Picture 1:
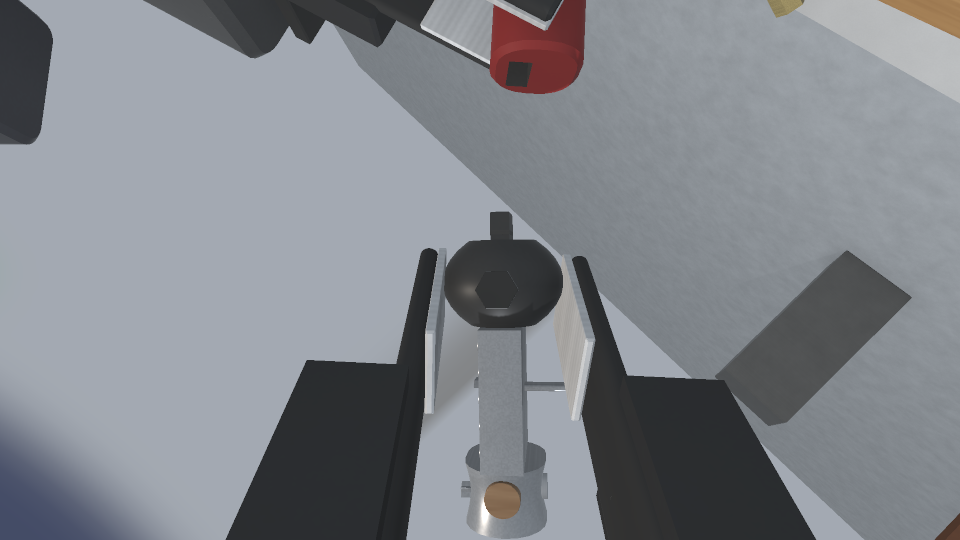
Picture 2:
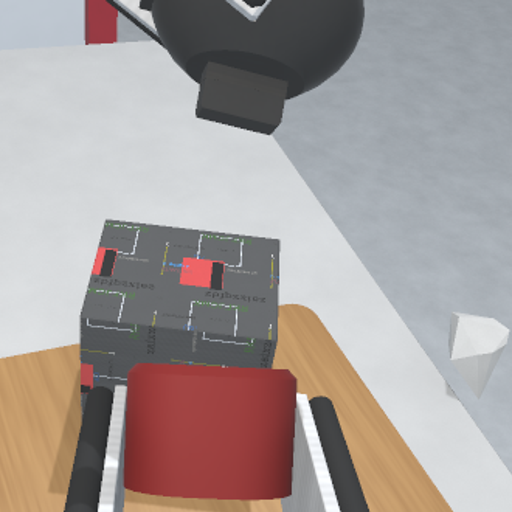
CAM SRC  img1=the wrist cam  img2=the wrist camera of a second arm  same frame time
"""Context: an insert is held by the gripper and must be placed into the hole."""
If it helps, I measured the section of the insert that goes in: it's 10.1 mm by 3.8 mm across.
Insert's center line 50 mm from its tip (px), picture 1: (506,456)
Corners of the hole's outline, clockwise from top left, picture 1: (509,61), (532,62), (526,87), (505,85)
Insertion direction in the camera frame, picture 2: [-0.04, 1.00, 0.06]
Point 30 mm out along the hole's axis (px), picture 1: (511,213)
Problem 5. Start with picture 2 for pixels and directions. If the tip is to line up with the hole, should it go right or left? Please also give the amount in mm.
Left, 0.3 mm
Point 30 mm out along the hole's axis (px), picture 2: (234,126)
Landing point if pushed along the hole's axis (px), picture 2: (225,366)
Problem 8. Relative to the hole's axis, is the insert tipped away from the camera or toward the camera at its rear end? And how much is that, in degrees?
Away, 5°
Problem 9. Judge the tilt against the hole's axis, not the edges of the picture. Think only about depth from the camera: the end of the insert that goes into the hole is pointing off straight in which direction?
Toward the camera
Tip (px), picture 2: (236,121)
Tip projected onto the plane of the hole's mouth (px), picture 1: (509,74)
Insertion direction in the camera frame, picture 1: [0.06, -0.99, 0.12]
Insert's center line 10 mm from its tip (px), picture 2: (250,42)
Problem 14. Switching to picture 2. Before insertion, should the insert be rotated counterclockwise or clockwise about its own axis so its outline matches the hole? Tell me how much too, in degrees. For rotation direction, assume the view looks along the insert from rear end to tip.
Clockwise, 8°
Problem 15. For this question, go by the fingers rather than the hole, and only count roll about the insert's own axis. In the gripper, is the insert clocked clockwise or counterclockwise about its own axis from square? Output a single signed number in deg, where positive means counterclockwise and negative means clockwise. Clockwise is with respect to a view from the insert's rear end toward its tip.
+8
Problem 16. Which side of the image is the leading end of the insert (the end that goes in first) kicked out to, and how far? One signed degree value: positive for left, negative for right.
7°
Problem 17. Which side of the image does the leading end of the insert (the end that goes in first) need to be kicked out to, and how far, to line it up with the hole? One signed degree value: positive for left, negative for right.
-7°
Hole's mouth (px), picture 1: (518,74)
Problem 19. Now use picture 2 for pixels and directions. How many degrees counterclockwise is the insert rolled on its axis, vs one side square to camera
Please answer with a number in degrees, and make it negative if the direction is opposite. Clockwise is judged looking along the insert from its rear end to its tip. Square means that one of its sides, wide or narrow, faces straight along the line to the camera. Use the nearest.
+11
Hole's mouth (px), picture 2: (222,366)
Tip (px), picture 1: (501,213)
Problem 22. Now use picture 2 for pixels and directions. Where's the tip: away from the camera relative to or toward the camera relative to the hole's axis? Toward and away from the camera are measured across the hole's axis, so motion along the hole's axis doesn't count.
Toward
